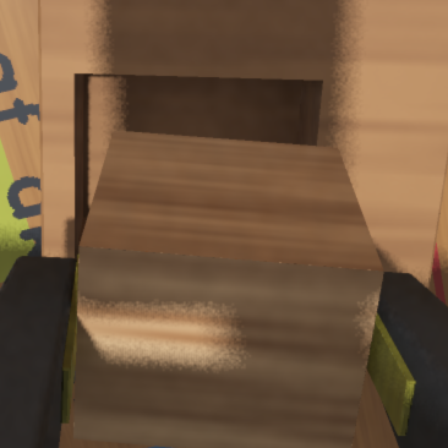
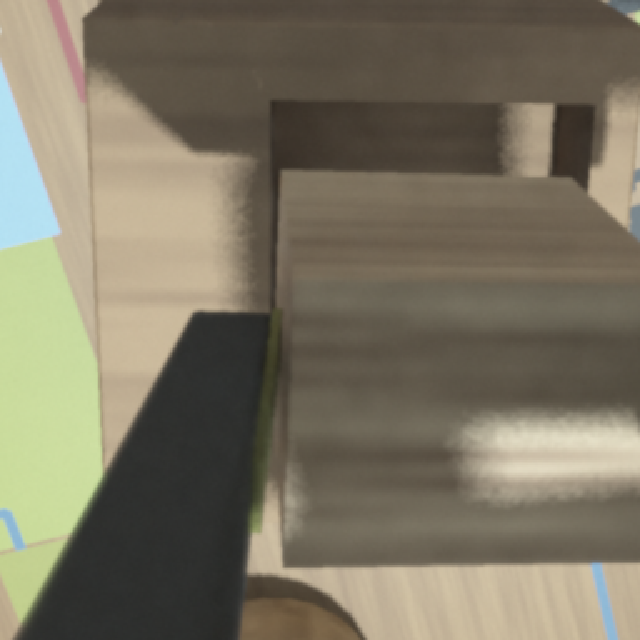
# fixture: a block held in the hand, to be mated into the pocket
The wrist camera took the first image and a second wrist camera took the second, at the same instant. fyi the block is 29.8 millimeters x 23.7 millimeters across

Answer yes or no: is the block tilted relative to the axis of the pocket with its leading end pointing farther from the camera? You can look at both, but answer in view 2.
Yes

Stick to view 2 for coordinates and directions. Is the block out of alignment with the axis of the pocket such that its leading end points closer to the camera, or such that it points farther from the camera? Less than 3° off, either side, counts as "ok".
ok

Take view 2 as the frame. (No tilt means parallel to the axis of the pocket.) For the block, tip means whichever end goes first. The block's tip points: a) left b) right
a

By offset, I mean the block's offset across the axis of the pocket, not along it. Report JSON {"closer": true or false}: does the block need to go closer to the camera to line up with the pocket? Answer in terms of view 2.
{"closer": false}

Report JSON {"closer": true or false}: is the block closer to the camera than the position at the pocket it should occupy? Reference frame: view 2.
{"closer": true}

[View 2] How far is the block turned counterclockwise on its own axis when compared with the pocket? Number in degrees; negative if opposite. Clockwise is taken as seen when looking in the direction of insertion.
-1.8

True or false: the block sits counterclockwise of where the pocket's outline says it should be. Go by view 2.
False.

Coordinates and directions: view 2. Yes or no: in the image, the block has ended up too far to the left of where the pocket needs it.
Yes

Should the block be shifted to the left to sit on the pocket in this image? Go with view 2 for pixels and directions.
No
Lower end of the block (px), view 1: [217, 218]
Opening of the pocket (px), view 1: [194, 174]
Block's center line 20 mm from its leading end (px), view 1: [218, 297]
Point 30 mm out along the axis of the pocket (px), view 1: [203, 263]
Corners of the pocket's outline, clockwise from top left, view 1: [74, 73], [323, 80], [304, 267], [74, 260]
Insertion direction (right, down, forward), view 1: [0.01, -0.33, 0.94]
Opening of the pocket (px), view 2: [428, 231]
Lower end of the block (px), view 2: [420, 284]
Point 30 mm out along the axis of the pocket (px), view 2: [461, 342]
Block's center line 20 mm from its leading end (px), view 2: [454, 363]
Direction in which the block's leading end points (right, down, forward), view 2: [-0.11, -0.24, 0.96]
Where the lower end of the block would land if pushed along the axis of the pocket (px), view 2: [407, 230]
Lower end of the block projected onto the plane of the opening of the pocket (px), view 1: [210, 175]

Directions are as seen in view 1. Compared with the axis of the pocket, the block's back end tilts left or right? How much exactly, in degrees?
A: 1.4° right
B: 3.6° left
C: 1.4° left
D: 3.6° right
B
